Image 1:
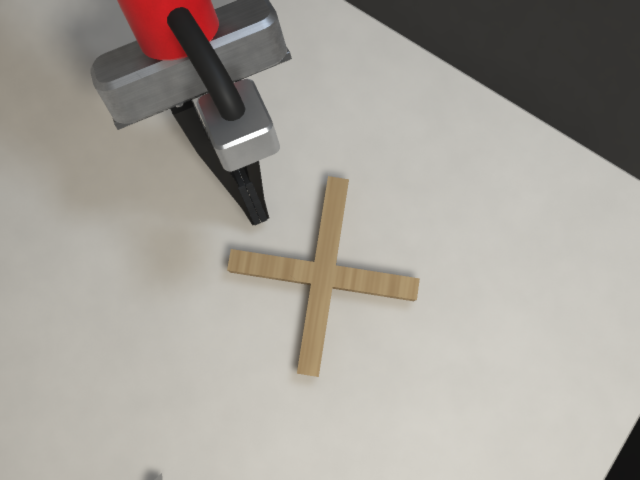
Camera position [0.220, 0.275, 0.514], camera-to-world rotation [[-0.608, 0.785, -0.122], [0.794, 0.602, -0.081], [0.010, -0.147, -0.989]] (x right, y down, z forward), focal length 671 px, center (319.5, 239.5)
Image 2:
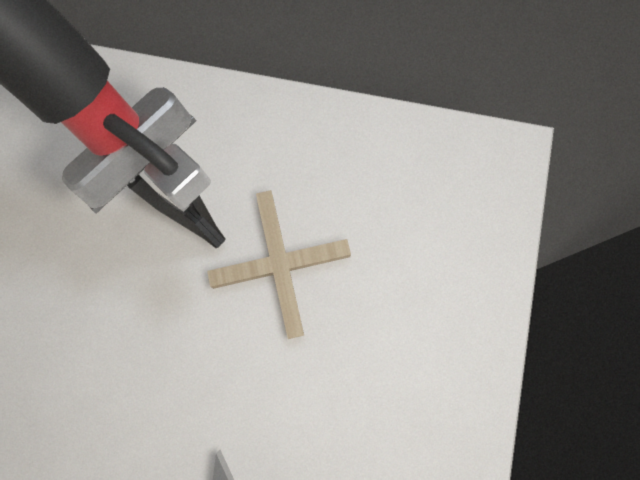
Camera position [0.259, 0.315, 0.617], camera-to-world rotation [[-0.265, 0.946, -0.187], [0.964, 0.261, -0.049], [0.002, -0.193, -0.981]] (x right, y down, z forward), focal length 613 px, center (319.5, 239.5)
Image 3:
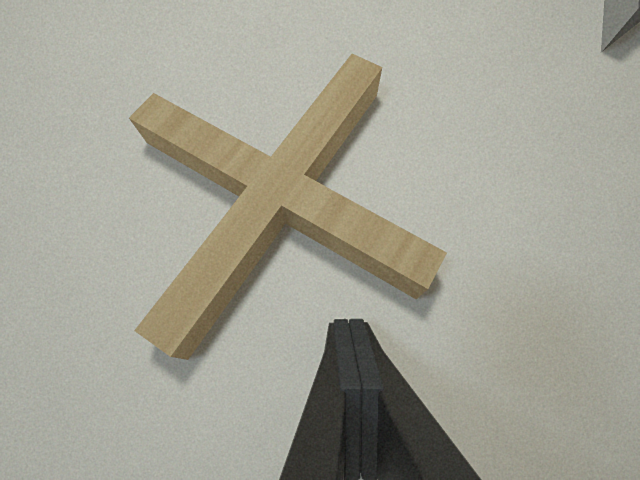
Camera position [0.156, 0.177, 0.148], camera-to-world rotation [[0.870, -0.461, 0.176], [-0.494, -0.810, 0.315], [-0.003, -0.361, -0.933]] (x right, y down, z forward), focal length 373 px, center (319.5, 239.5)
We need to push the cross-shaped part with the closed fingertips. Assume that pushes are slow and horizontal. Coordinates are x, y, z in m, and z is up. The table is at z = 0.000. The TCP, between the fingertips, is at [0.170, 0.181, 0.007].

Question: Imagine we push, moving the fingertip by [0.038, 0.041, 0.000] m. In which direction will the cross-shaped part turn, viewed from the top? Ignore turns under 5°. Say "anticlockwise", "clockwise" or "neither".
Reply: anticlockwise
